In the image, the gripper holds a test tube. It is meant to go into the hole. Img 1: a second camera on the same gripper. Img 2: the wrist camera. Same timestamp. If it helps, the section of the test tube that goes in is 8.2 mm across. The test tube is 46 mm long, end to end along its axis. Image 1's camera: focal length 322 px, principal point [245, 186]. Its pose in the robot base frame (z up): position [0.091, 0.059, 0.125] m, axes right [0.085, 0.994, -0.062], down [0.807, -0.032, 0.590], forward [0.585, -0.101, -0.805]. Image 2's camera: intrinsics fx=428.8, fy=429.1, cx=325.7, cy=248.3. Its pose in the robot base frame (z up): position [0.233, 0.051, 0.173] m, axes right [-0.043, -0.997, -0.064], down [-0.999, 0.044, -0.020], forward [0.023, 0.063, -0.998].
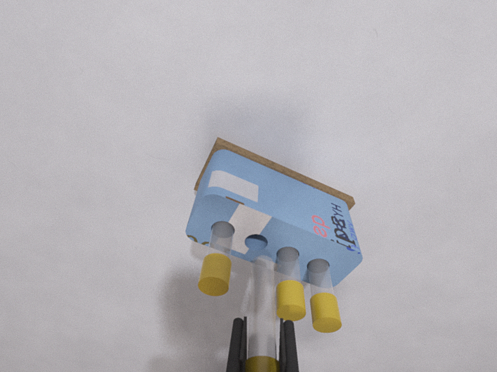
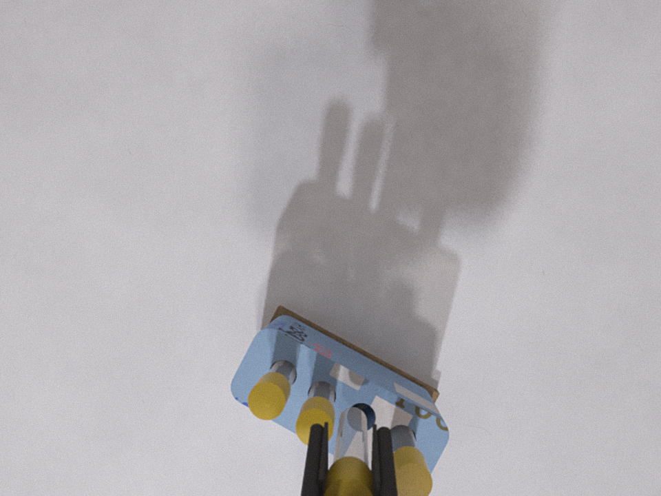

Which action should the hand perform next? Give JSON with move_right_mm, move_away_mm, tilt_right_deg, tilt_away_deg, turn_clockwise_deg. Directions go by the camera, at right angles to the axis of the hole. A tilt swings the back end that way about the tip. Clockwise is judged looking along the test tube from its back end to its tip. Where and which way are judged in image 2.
{"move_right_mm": 2.6, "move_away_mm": 2.1, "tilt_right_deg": 1, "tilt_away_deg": 2, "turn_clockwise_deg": 0}

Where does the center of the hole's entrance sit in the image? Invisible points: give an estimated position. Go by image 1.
[256, 242]

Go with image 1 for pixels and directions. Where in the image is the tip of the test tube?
[262, 261]

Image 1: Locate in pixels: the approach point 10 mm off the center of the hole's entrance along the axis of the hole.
[255, 262]

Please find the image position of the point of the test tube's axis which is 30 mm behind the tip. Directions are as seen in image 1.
[262, 341]

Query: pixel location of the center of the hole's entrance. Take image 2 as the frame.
[361, 417]

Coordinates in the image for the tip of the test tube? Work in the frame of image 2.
[353, 420]

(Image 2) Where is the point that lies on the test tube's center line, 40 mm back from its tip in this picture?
[349, 488]

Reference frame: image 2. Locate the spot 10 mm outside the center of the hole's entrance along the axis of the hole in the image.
[362, 430]

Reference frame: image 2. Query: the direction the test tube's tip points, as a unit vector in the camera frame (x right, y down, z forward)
[0.08, 0.05, 1.00]

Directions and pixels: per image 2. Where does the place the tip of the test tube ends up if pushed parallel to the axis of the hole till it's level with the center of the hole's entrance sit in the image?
[353, 410]

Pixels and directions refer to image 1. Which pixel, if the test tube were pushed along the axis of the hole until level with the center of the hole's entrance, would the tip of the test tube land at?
[262, 246]
